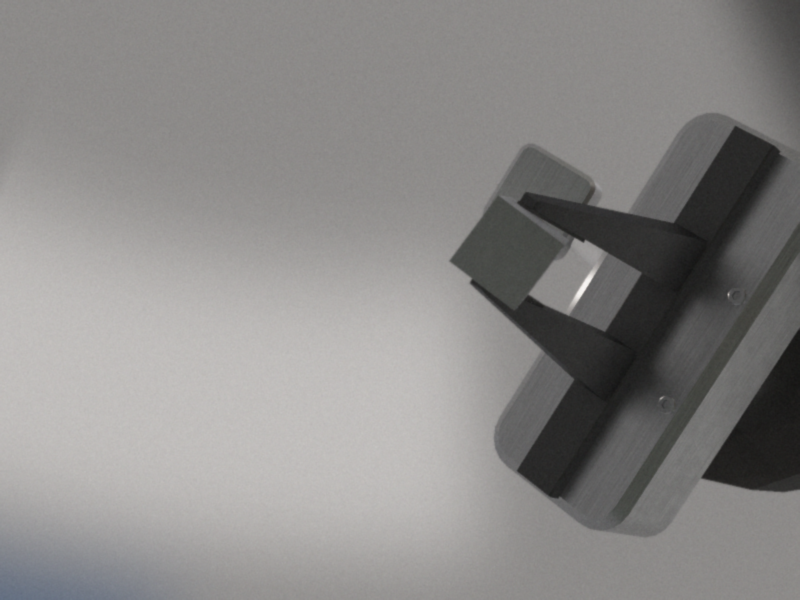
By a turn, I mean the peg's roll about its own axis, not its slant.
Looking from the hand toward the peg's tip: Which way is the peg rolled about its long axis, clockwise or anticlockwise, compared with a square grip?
Anticlockwise

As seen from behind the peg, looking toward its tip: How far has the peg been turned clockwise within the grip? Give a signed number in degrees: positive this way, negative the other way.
-5
